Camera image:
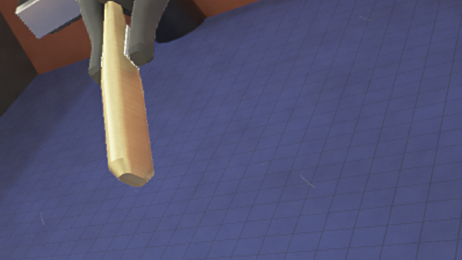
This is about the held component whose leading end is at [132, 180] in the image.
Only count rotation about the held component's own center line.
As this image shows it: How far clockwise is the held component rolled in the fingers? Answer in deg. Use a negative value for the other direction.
-19
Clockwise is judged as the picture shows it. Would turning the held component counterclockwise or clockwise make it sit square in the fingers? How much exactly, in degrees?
clockwise, 19°
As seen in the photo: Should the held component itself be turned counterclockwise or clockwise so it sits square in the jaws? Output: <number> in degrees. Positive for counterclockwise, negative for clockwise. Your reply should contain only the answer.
-19
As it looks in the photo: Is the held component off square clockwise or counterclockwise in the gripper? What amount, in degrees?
counterclockwise, 19°
